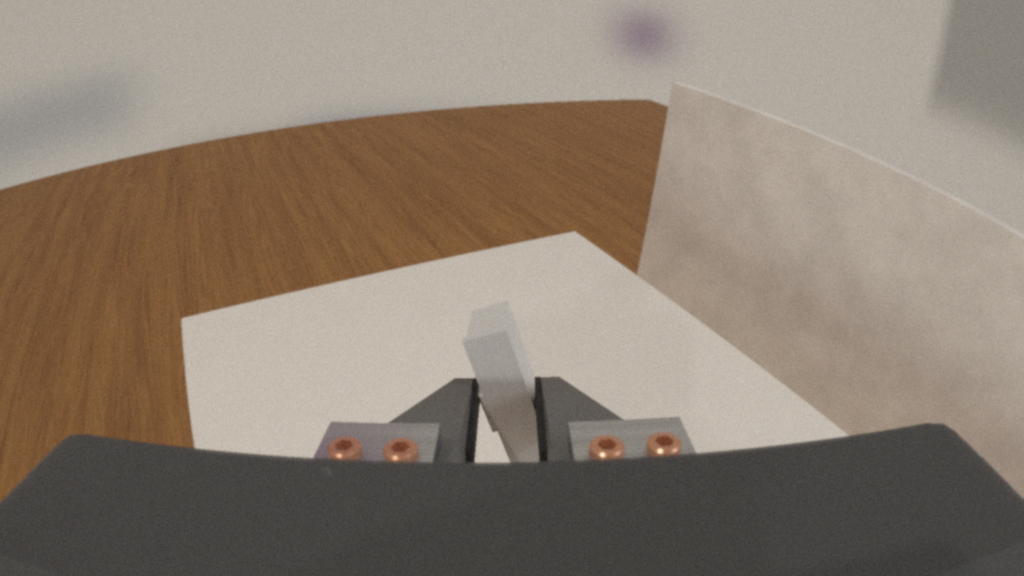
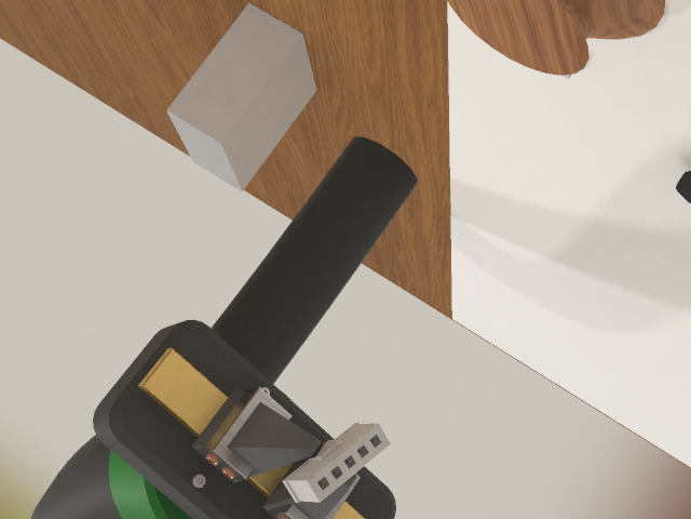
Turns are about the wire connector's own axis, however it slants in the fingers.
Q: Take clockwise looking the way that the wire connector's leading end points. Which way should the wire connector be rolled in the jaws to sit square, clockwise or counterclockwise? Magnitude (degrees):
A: 17 degrees clockwise
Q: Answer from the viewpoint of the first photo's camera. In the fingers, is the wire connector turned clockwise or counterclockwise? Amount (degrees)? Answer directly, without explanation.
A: 17 degrees counterclockwise
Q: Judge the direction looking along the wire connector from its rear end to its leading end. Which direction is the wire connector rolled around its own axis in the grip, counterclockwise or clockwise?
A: Counterclockwise
